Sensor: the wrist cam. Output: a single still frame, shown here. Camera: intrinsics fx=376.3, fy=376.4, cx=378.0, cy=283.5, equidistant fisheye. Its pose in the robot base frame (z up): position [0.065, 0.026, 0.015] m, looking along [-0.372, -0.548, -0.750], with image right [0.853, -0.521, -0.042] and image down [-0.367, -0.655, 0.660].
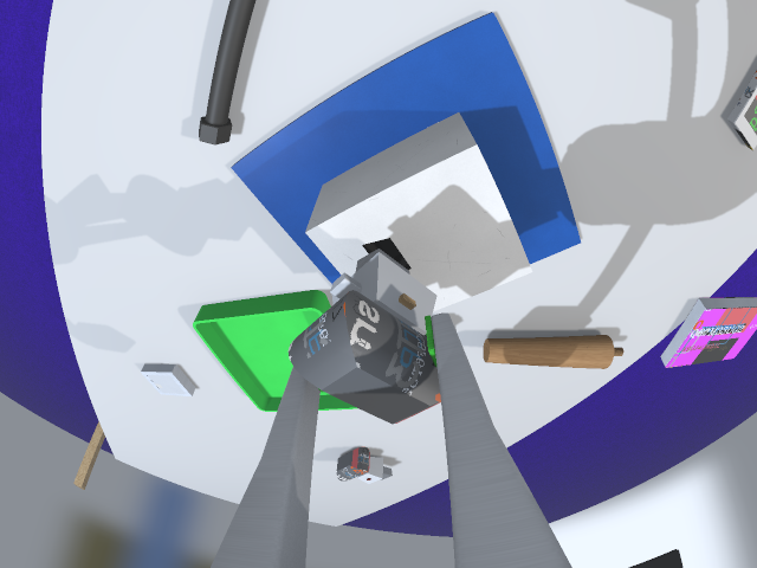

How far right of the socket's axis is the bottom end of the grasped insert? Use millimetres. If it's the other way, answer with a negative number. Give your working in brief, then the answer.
Tip at (386, 266), socket at (388, 259)
Gap along the axis ≈ 7.4 mm
Pushed straight in, it lands at (386, 256)
Its miss has a component of 2.3 px left
Scale that way ≈ 2.21 px/mm
Offset = 2.3 / 2.21 = 1.0 mm
Answer: -1.0
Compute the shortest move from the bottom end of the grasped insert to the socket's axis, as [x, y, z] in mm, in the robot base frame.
[0.1, -1.8, 0.0]
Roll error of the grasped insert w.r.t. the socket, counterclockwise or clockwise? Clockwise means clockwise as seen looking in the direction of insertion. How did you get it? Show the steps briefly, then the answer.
Across its tip, its midline runs from (367, 253) to (403, 279)
Matched to the socket, that would run from (373, 249) to (398, 282)
So it's rolled about 17° counterclockwise
Answer: counterclockwise
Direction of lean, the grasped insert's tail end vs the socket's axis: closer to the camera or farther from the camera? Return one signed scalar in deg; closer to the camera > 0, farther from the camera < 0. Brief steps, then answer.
If it were straight, the grasped insert would be seen about 39° from end-on
It's seen about 38° from end-on
Its tail end leans 39 - 38 = 1° closer to the camera, so its tip points farther from the camera
Answer: 1
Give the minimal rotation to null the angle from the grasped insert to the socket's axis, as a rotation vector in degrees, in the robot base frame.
[1, 1, 0]
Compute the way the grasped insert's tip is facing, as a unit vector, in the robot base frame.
[0.01, -0.01, -1.00]
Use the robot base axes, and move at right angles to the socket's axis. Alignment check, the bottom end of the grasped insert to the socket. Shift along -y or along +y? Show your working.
Move right ≈ 1.1 mm, along [0.85, -0.53, 0.00]
Move farther from the camera ≈ 1.5 mm, along [-0.53, -0.85, 0.00]
y: 1.1 × -0.53 + 1.5 × -0.85 = -1.9 mm
Answer: -y
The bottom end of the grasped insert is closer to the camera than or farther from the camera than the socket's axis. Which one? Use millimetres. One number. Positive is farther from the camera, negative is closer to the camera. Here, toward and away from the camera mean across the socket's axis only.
-1.5
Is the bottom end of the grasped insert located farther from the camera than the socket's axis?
no
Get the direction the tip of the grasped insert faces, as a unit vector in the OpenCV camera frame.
[0.06, -0.66, 0.75]
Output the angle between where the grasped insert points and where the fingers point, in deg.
3°
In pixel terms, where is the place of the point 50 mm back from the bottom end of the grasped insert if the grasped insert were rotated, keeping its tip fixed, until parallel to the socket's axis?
(382, 358)
